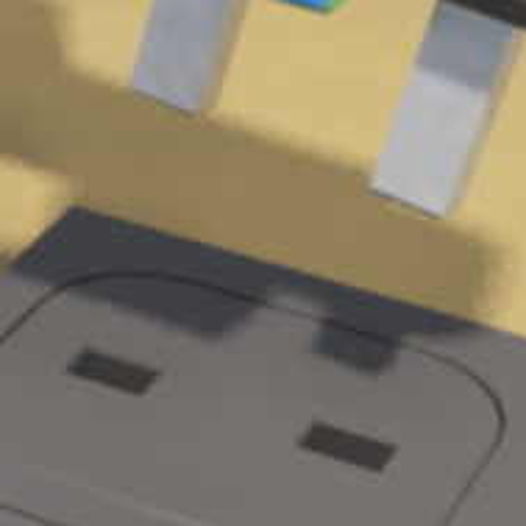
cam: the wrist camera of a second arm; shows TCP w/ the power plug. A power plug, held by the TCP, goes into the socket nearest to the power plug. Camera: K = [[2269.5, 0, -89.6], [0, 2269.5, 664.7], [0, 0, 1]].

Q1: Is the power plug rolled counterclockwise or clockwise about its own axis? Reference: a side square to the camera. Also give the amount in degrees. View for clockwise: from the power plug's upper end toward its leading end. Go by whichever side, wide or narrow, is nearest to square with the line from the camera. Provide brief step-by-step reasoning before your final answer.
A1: Across its leading end, its midline runs from (137, 89) to (449, 218)
Square to the camera, that would run from (119, 99) to (461, 205)
So it's rolled about 20° clockwise
Answer: Clockwise, 20°

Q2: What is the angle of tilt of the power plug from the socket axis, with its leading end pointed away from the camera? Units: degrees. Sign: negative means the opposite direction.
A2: -12

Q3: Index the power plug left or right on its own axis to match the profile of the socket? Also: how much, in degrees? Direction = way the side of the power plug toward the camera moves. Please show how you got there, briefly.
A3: Across its leading end, its midline runs from (137, 89) to (449, 218)
Matched to the socket, that would run from (131, 91) to (454, 216)
So it's rolled about 5° left
Answer: Right, 5°

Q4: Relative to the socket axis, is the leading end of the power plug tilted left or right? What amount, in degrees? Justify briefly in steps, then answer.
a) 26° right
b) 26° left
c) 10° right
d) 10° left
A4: Leading end at (289, 152)
10 mm back along its center line: (330, 29)
If it were straight, that would be at (306, 33)
The difference has a component of 23.6 px right
At about 13.15 px/mm, that's 23.6 / 13.15 = 1.8 mm
Its upper end leans asin(1.8 / 10) = 10° that way, so its leading end points left
Answer: d
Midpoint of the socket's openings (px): (228, 405)
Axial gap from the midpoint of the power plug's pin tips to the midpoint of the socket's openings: 24.5 mm
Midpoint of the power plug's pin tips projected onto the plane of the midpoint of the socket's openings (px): (251, 410)
